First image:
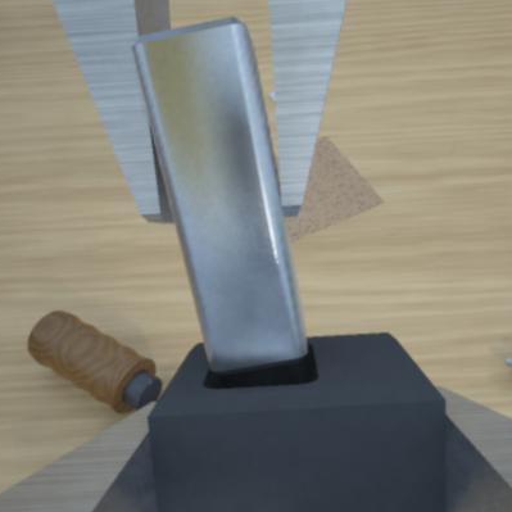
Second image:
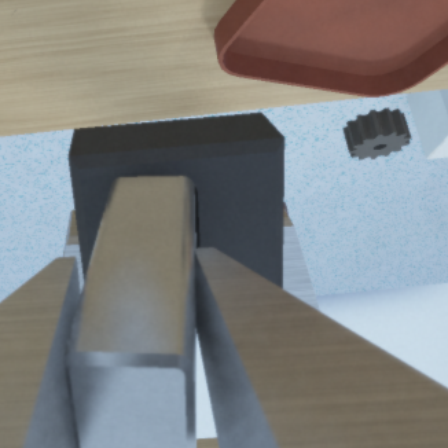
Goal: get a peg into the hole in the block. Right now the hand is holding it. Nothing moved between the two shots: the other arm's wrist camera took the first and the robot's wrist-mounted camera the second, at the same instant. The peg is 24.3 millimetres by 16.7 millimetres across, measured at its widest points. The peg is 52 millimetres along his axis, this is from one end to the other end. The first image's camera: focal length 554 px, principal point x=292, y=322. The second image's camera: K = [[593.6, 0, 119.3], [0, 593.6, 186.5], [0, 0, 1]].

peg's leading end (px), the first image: x=263, y=346
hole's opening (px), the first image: x=262, y=362
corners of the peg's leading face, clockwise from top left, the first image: x=231, y=334, x=300, y=322, x=302, y=361, x=218, y=376
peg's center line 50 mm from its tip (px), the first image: x=201, y=56
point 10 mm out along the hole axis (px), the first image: x=259, y=308
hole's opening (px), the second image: x=155, y=239
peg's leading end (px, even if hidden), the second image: x=155, y=226
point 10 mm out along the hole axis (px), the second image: x=159, y=262
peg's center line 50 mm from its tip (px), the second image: x=132, y=417
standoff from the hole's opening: 1.9 mm
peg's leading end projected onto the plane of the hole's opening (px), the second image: x=154, y=222
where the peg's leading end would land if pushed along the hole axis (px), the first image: x=263, y=356
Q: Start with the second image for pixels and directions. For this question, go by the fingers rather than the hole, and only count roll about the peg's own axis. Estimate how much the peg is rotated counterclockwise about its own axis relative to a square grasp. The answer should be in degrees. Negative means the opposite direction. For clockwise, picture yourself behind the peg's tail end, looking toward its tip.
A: 0
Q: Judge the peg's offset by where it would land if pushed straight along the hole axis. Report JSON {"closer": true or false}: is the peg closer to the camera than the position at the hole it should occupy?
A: {"closer": true}
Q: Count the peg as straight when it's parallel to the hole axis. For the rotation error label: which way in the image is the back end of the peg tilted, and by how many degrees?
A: Left, 8°
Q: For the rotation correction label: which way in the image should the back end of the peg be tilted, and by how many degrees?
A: Right, 8°
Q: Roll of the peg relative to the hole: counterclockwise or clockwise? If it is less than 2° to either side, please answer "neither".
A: neither
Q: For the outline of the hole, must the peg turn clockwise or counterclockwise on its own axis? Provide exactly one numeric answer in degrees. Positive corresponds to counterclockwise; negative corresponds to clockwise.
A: 1
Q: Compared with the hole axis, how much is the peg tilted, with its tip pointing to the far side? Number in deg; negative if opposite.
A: -4
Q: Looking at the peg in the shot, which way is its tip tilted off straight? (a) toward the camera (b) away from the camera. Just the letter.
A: a
